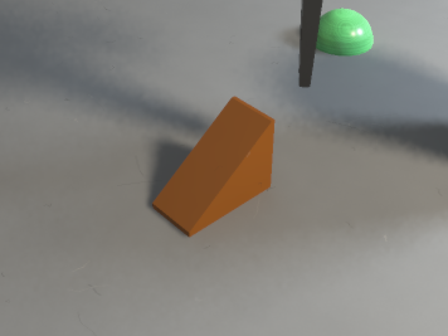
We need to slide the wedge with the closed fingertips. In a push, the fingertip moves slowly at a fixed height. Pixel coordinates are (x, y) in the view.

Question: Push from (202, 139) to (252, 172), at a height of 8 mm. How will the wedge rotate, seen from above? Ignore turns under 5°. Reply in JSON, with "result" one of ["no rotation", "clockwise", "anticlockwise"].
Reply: {"result": "clockwise"}
